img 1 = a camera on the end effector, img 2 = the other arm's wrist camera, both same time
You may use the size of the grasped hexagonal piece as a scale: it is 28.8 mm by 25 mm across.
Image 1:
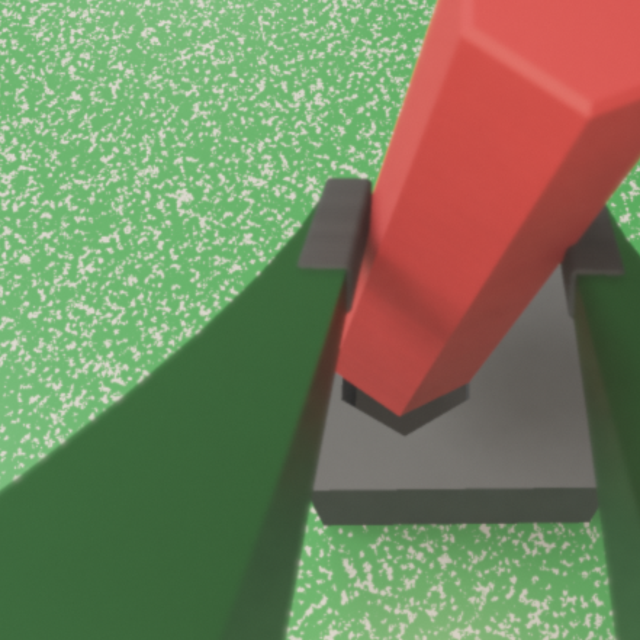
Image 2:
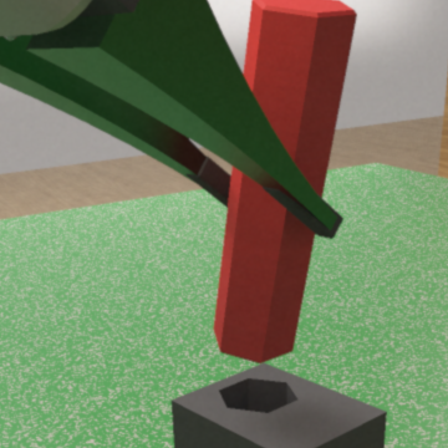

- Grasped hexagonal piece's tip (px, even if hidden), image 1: [402, 339]
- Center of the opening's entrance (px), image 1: [406, 363]
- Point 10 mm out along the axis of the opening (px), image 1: [404, 346]
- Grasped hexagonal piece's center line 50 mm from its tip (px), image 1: [463, 223]
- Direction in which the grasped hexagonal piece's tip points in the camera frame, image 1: [-0.23, 0.50, 0.83]
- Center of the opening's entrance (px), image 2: [257, 394]
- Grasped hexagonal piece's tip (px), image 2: [252, 342]
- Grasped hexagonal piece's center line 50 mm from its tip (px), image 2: [273, 202]
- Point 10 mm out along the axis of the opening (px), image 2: [257, 369]
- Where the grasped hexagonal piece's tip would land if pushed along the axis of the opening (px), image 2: [252, 397]
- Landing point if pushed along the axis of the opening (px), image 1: [406, 375]
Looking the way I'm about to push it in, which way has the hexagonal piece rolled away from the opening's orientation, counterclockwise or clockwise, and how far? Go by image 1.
Clockwise, 2°.
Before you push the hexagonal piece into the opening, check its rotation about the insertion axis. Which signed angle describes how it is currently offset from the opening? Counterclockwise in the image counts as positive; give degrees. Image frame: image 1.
-2°
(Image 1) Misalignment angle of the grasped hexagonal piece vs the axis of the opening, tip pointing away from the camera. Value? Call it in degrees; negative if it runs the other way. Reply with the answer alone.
2
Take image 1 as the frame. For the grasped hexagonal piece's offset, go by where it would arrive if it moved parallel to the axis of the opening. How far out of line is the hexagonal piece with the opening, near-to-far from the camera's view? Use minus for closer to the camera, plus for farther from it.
-2.5 mm
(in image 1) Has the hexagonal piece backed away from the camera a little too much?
No
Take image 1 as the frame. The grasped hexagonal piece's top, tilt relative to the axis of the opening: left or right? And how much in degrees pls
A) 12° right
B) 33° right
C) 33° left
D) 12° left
A
